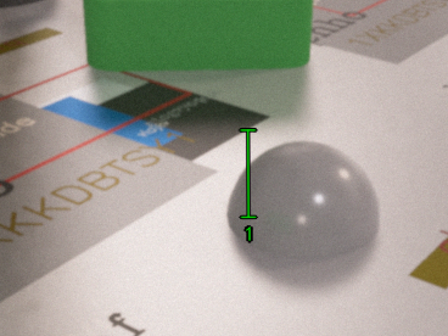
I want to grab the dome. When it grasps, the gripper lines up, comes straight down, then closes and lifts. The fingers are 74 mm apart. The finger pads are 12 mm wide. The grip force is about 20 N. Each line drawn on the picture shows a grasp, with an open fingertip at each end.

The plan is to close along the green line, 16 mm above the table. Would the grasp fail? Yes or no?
Yes
